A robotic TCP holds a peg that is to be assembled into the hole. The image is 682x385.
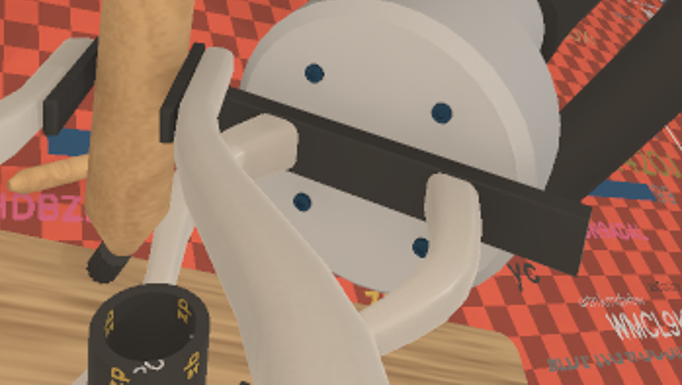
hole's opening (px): x=150, y=324
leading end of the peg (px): x=123, y=245
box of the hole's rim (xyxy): [103, 292, 196, 361]
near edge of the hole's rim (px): x=149, y=361
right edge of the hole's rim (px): x=196, y=321
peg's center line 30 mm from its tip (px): x=142, y=65
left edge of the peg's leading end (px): x=108, y=246
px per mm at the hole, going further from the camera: 5.1
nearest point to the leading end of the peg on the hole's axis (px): x=153, y=265
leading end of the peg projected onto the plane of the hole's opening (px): x=121, y=304
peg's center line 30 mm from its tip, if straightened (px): x=129, y=63
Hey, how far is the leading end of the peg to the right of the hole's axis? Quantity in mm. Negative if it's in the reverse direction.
-4.4
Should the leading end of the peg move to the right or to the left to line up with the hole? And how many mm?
right, 4.4 mm
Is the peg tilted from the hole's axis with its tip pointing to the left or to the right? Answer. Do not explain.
left
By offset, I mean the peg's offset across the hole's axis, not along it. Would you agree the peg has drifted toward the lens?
No
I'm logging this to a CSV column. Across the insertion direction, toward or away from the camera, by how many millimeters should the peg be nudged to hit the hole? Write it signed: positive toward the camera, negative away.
4.7
